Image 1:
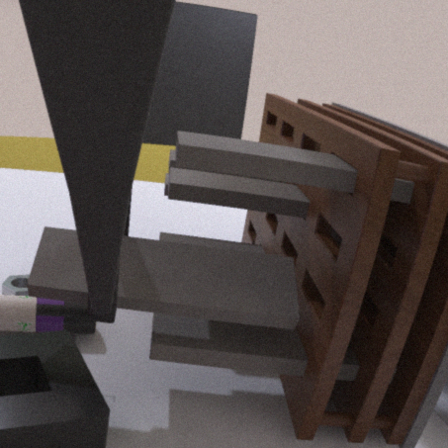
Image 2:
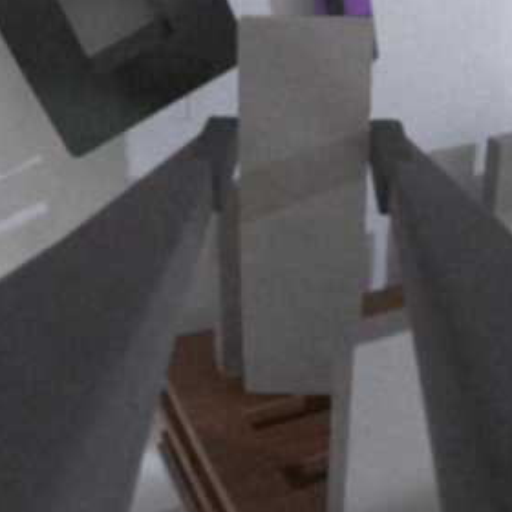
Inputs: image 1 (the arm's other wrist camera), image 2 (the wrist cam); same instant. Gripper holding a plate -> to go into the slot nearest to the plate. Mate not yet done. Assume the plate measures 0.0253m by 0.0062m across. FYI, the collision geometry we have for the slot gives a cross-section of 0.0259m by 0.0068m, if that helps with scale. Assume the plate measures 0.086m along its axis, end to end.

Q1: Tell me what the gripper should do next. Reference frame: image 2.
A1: Turn the plate 26° counterclockwise, as seen from its back end. Then push it straight in.
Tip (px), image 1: (294, 292)
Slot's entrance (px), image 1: (312, 294)
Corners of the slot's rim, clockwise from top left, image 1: (305, 269), (324, 303), (318, 322), (301, 287)
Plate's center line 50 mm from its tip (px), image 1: (144, 273)
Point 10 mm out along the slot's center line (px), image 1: (284, 291)
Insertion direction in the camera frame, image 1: [0.99, 0.12, -0.06]
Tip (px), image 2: (300, 386)
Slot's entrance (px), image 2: (300, 406)
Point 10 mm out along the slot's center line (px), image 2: (300, 374)
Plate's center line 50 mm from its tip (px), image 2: (303, 192)
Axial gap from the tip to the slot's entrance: 6 mm
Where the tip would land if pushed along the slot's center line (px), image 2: (300, 406)
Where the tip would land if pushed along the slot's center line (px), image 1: (312, 294)
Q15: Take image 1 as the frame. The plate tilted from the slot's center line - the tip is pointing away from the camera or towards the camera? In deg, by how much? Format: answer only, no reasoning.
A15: 0°
